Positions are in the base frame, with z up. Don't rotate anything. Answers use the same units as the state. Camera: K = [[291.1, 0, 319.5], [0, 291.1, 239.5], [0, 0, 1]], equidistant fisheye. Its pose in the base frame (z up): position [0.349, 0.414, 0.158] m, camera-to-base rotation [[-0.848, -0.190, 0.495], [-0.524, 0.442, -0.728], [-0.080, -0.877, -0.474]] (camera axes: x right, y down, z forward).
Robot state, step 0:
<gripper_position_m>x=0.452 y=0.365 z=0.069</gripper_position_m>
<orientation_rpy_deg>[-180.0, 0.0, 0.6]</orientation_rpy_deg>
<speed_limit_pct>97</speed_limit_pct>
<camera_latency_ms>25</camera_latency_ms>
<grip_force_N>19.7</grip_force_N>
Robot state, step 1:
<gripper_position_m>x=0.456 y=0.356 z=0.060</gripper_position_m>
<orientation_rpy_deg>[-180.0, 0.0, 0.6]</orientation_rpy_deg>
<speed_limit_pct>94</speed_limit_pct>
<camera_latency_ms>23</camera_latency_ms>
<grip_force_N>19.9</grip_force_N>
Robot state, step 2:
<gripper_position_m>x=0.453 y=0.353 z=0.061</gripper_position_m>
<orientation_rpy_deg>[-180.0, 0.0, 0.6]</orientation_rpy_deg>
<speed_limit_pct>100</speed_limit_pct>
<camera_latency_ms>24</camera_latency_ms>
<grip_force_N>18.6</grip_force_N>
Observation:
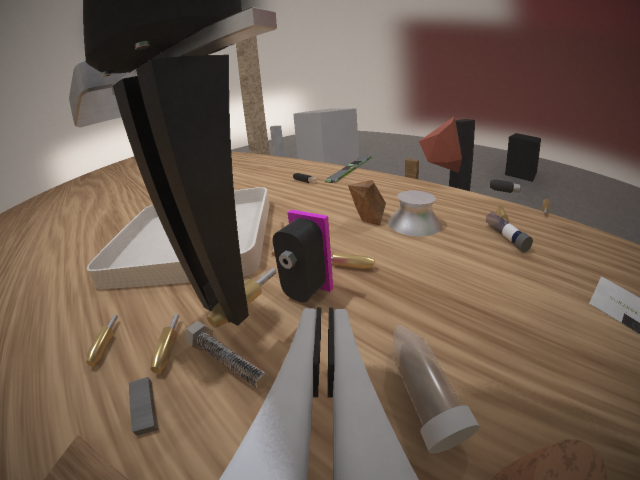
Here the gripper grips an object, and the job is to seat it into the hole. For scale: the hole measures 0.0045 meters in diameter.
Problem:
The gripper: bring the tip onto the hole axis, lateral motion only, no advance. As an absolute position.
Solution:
x=0.453 y=0.353 z=0.061
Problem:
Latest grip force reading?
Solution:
18.6 N
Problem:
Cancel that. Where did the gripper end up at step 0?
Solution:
x=0.452 y=0.365 z=0.069
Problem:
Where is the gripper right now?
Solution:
x=0.453 y=0.353 z=0.061
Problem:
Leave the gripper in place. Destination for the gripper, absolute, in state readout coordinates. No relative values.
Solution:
x=0.453 y=0.353 z=0.061
